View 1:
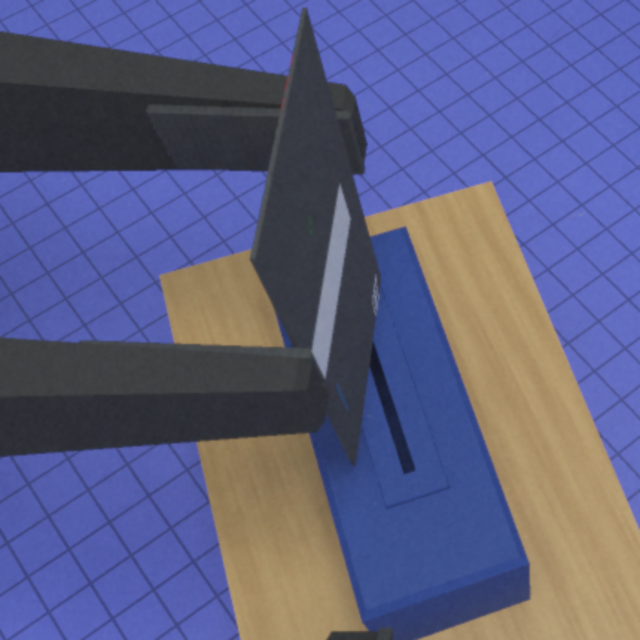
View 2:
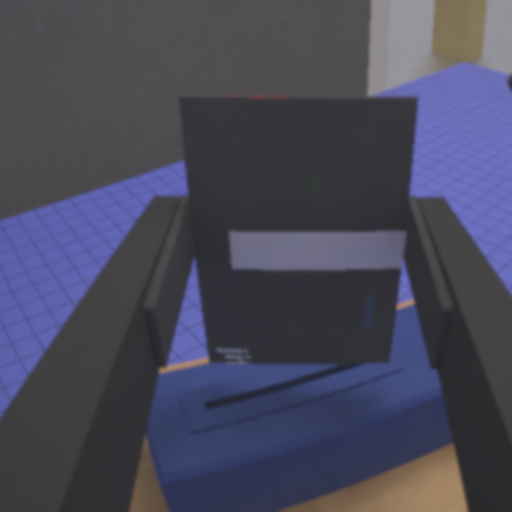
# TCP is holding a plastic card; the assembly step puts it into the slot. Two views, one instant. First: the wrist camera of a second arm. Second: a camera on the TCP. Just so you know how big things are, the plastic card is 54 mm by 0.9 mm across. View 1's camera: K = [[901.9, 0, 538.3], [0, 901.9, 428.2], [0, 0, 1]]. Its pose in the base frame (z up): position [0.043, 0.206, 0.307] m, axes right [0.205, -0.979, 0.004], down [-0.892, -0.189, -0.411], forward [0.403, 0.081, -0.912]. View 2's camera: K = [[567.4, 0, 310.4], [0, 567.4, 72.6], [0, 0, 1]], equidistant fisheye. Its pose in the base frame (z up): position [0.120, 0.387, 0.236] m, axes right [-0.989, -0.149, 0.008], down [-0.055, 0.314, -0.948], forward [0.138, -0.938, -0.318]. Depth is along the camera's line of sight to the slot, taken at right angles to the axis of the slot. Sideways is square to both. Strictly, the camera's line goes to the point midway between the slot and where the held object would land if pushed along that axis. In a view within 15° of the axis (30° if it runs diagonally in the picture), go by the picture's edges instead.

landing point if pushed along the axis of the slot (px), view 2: [299, 385]
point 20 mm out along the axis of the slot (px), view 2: [291, 340]
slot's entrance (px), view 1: [379, 379]
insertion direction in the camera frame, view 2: [-0.01, 0.95, 0.32]
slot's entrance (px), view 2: [292, 383]
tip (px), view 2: [299, 364]
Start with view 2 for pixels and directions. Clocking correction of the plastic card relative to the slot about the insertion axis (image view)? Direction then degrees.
CCW 22 deg
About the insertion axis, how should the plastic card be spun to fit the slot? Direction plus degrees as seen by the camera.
CCW 22°
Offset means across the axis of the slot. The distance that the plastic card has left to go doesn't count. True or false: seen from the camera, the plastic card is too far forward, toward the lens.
True
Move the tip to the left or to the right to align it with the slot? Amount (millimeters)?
left, 2.1 mm
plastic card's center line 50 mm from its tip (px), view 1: [325, 251]
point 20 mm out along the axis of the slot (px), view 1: [366, 341]
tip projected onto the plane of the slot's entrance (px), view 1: [374, 386]
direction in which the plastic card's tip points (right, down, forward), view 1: [0.00, 0.41, 0.91]
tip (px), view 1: [367, 367]
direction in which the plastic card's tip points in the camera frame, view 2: [-0.01, 0.95, 0.32]
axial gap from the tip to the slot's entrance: 10.5 mm
